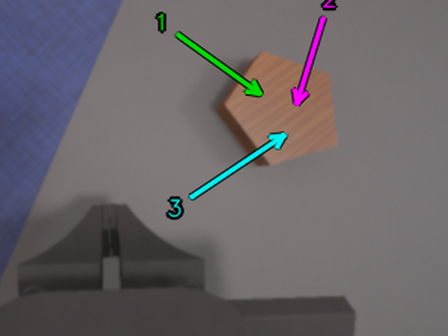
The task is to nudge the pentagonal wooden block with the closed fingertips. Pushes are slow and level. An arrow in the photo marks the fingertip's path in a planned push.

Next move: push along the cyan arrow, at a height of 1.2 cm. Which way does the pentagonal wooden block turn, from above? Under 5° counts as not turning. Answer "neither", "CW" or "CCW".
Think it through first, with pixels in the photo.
The push goes from (191, 197) to (283, 135).
In the photo, it goes mostly right.
The center of mass is at (277, 109).
The push's line passes below the center of mass.
Pushing right, below the center of mass, turns it counterclockwise.
Answer: CCW
